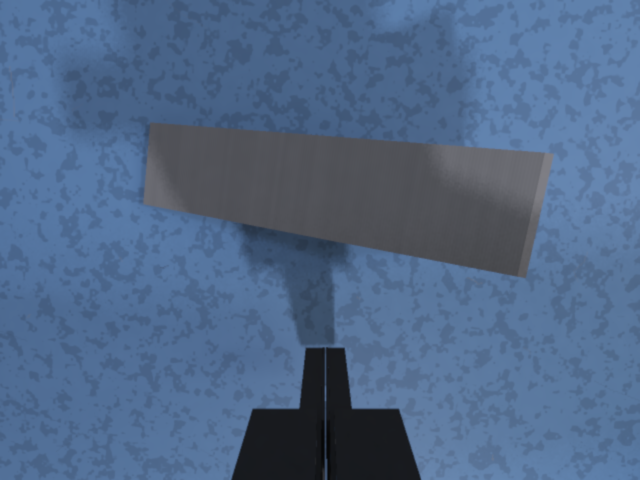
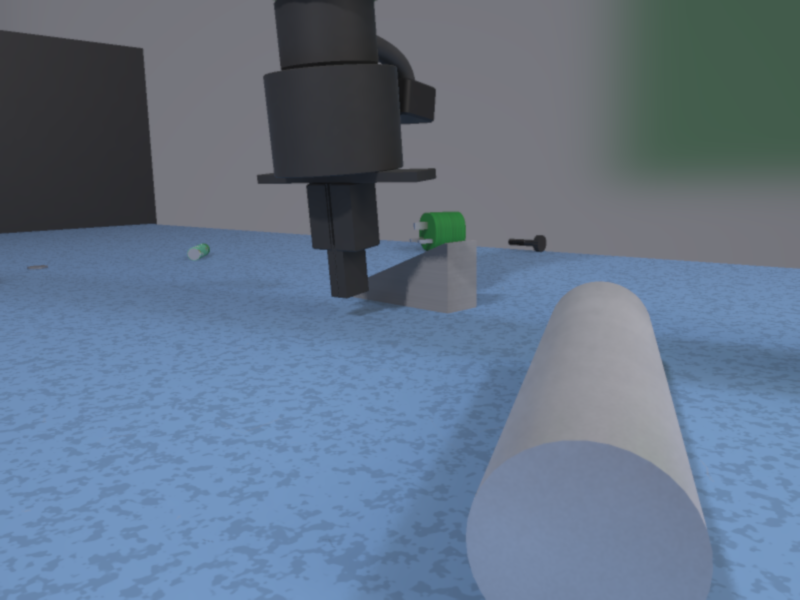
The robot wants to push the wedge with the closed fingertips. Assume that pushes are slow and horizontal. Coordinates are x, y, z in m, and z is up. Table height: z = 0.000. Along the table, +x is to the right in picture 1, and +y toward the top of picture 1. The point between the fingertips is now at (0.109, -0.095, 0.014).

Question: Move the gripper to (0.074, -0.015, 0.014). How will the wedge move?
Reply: It slides, and turns clockwise by about 30° (seen from above).

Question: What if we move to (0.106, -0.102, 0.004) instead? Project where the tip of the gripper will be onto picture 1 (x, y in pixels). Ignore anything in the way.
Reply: (317, 379)

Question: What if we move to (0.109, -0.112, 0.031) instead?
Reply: (325, 462)
